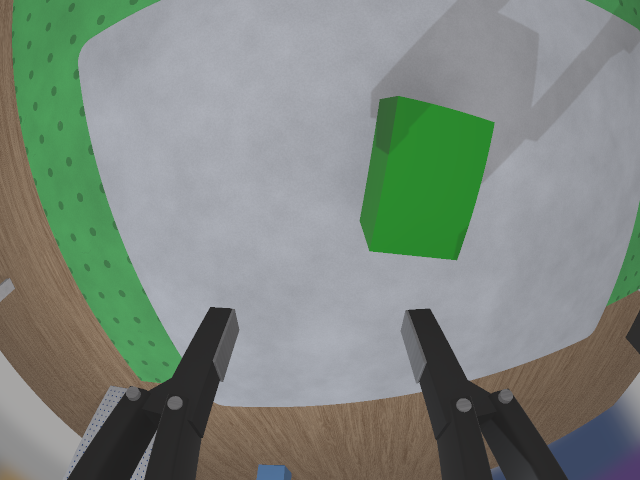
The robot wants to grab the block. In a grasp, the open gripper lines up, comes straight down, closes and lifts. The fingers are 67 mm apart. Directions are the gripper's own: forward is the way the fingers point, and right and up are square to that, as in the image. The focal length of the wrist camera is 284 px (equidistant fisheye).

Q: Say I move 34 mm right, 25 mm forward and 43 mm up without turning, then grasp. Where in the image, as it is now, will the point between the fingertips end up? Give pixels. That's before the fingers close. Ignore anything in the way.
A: (404, 199)

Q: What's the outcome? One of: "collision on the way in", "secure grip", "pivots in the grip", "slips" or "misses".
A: secure grip
